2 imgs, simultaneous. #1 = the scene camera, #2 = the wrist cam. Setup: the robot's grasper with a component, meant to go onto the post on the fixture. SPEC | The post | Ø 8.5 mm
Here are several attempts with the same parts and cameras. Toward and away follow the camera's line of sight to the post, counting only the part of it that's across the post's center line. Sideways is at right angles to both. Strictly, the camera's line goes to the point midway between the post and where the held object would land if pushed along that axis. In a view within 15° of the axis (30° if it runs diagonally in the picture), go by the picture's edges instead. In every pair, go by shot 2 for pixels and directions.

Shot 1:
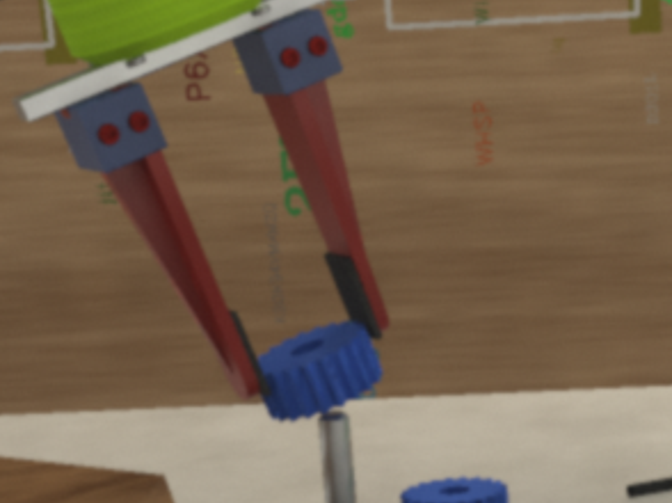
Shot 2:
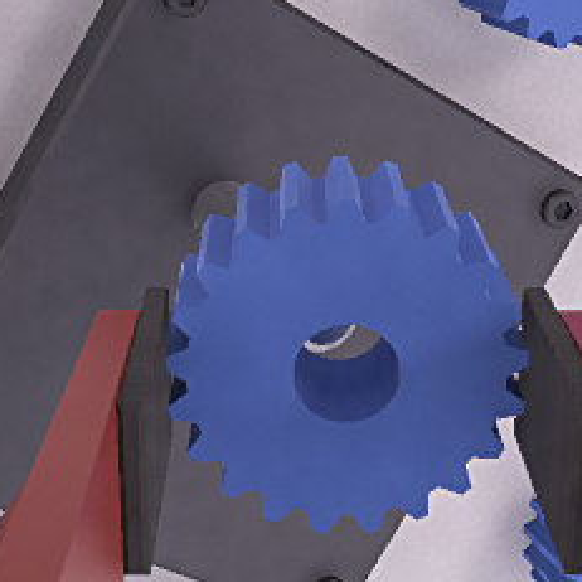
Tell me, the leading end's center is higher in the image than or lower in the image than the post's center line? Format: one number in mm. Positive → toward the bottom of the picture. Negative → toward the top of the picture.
-2
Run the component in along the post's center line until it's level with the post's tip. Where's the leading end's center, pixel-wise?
[321, 297]
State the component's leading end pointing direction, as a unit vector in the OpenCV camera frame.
[0.00, -0.33, 0.95]

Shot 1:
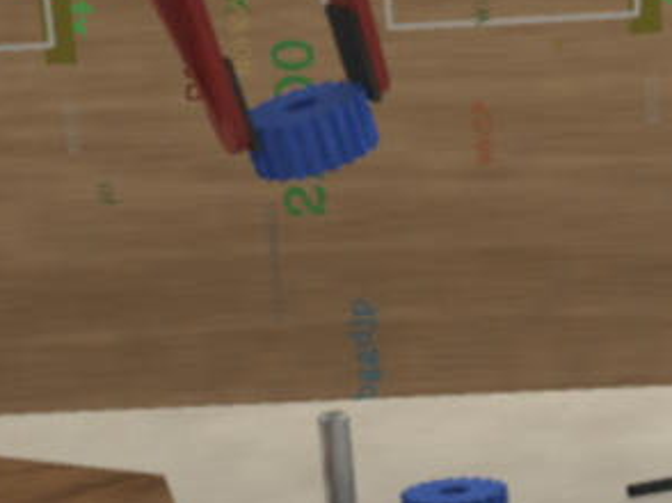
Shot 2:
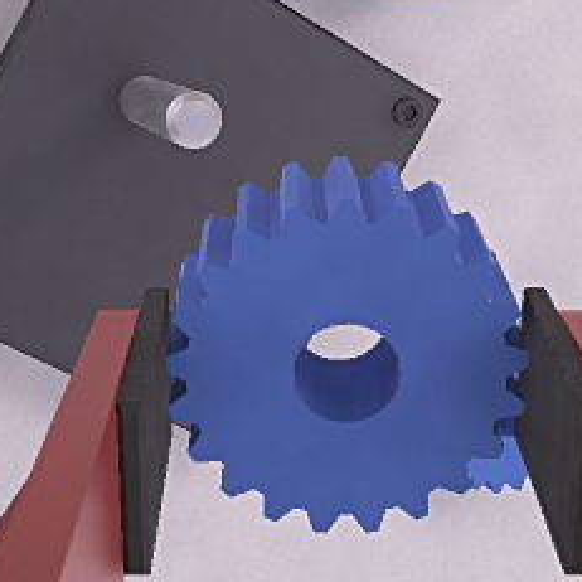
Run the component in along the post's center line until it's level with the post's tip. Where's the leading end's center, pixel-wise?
[180, 207]
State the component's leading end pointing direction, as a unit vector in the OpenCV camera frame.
[0.00, -0.33, 0.95]

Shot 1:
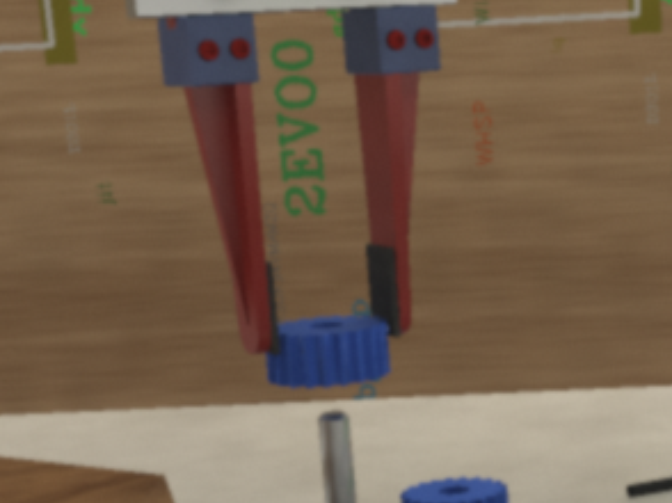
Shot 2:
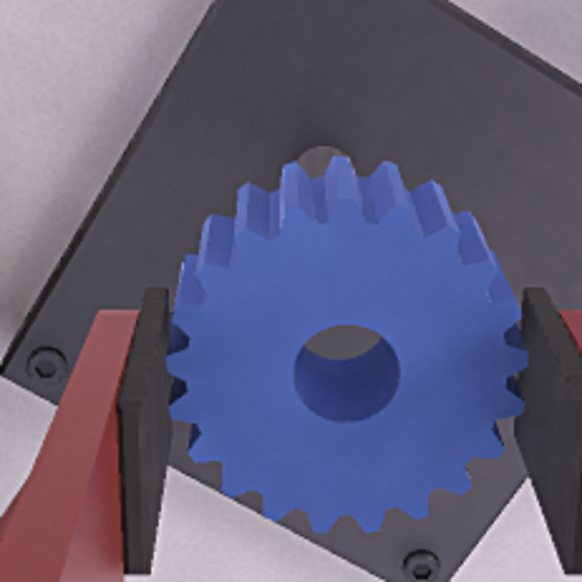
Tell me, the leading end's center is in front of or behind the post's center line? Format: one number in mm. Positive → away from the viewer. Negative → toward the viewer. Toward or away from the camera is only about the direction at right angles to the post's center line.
0
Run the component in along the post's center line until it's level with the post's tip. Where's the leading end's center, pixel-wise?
[335, 278]
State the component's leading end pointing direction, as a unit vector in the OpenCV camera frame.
[0.00, -0.33, 0.95]
